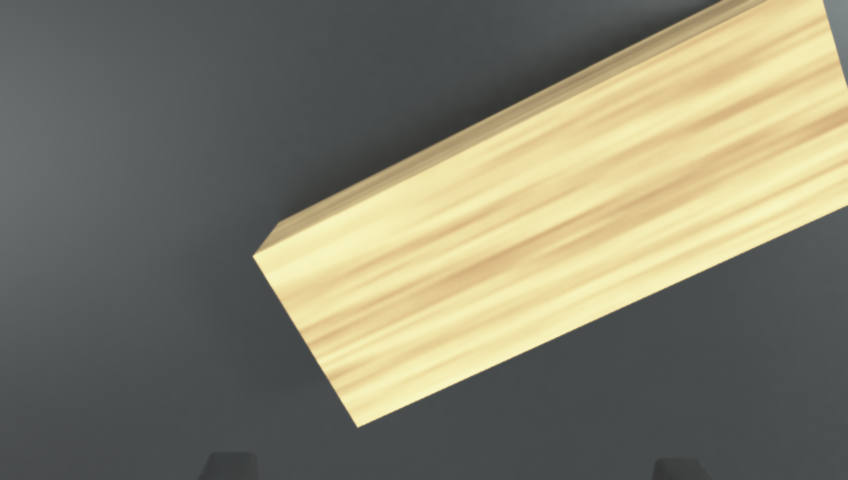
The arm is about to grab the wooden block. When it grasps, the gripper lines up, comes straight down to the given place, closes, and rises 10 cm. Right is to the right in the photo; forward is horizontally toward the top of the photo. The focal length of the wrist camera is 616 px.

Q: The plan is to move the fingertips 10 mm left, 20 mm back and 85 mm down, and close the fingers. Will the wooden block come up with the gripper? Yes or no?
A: No

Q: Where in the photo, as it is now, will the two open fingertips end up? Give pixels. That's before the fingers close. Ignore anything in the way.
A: (293, 350) and (505, 354)

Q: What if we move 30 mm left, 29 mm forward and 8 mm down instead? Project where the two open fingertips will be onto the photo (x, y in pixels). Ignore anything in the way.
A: (68, 291) and (468, 300)

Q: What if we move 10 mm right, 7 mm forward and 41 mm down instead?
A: (345, 330) and (630, 336)

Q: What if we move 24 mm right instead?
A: (402, 473) and (789, 478)

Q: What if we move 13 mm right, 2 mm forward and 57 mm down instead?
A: (361, 321) and (616, 327)
